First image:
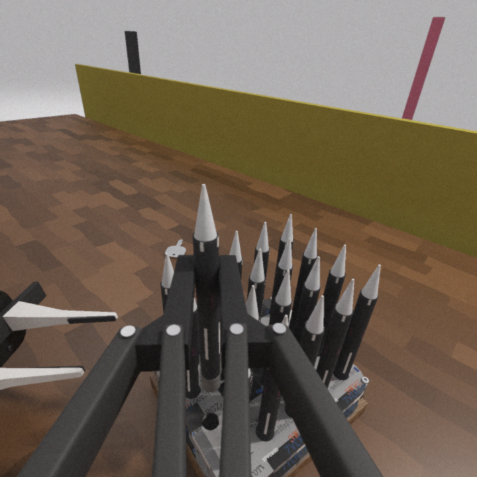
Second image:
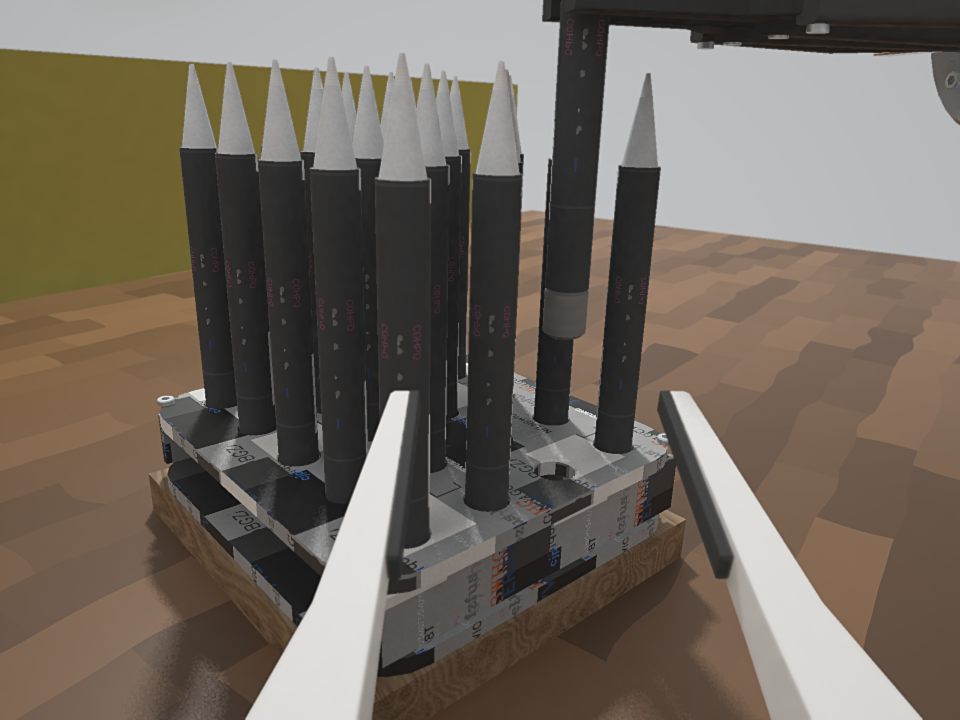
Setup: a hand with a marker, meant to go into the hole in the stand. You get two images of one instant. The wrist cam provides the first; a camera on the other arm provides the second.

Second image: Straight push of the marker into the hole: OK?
Yes. It's lined up and straight, so guide it straight in.
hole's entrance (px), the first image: x=210, y=420
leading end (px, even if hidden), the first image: x=211, y=384
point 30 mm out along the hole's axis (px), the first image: x=211, y=395
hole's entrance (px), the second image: x=554, y=469
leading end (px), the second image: x=563, y=333
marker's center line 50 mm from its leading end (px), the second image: x=576, y=140
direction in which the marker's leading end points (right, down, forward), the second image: [-0.02, 0.93, 0.36]
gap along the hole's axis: 40.9 mm
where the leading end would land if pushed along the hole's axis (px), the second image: x=554, y=469
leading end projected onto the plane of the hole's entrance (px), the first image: x=210, y=420
